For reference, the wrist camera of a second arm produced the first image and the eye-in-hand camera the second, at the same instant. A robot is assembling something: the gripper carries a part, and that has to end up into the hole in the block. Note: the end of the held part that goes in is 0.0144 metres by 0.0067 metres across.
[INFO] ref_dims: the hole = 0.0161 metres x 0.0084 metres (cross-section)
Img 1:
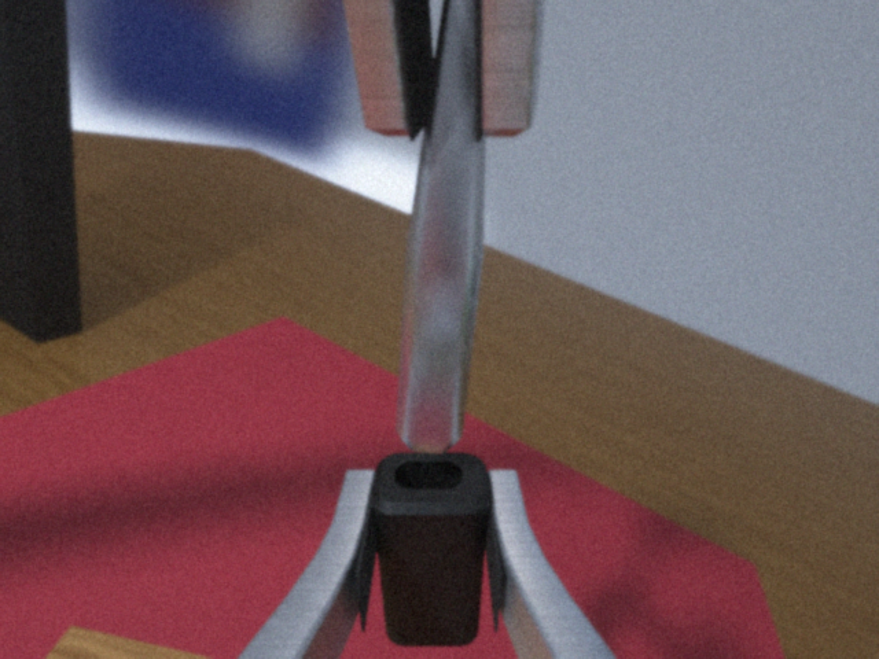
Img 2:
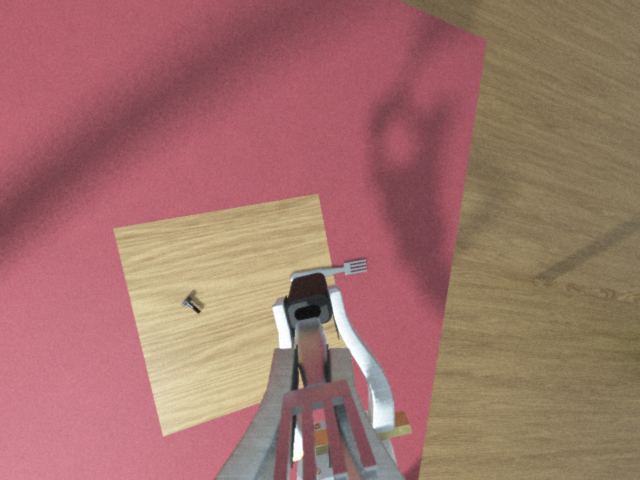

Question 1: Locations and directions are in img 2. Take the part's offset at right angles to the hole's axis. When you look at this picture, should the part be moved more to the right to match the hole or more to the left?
left

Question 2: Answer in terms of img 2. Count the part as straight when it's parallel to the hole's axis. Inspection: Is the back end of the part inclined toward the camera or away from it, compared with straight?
The back end is inclined 11° toward the camera.

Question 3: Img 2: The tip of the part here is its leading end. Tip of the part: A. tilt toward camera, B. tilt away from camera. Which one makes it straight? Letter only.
A

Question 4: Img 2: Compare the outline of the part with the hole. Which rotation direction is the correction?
Counterclockwise

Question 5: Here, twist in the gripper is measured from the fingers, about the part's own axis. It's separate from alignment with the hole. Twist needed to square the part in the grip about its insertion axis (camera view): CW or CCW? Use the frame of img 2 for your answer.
CW

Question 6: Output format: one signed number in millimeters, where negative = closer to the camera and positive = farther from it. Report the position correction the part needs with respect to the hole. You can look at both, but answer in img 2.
-2.0

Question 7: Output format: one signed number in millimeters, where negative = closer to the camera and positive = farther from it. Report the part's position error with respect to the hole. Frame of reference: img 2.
2.0

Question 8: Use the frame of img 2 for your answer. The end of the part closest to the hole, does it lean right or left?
It leans left.

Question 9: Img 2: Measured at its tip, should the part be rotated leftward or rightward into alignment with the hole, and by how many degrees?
Rightward, 2°

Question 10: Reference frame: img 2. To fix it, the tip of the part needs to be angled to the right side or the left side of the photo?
It needs to be angled to the right side.
